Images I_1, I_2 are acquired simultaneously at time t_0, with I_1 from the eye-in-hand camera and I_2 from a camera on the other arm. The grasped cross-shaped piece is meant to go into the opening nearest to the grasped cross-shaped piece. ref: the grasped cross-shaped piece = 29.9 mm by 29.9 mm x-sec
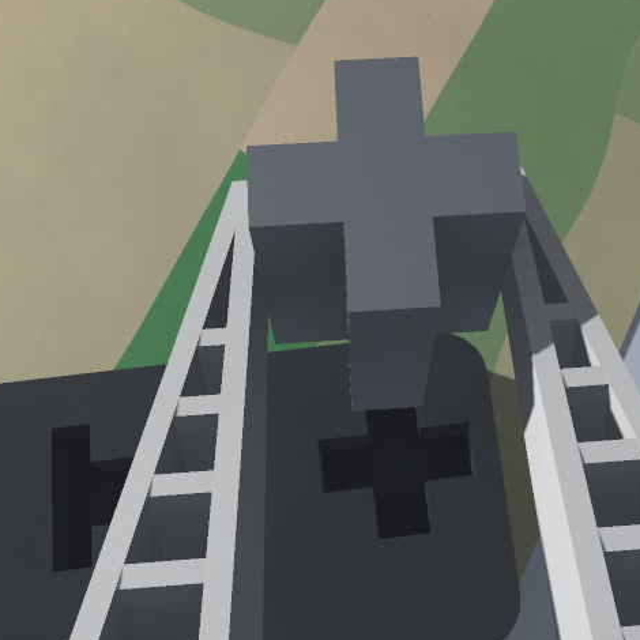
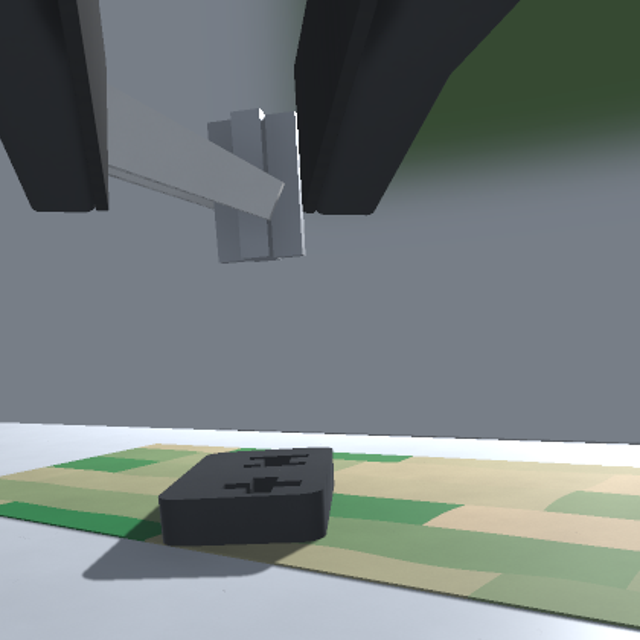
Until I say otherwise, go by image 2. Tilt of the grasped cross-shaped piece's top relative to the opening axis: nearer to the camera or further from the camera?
nearer
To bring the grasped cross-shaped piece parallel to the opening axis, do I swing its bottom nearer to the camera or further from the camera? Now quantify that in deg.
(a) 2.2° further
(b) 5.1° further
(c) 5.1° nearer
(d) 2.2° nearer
d
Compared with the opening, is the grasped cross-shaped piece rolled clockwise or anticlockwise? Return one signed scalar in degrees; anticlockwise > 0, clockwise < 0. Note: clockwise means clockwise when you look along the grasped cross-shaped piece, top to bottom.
-2.5
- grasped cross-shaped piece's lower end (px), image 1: [379, 304]
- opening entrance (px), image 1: [396, 457]
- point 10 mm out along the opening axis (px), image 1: [395, 447]
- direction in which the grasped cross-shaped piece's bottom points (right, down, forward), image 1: [-0.03, 0.40, 0.92]
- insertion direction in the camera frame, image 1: [0.01, 0.39, 0.92]
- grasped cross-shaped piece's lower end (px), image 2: [262, 259]
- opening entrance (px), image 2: [261, 484]
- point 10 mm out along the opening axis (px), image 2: [259, 459]
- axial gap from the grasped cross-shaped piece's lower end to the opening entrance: 81.7 mm
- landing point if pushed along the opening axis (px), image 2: [277, 483]
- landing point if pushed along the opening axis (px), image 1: [390, 427]
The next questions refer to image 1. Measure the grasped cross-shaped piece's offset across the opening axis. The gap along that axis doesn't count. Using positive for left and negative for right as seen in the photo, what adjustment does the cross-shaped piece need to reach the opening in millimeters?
-1.3 mm
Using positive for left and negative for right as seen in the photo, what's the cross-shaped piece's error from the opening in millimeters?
+1.3 mm
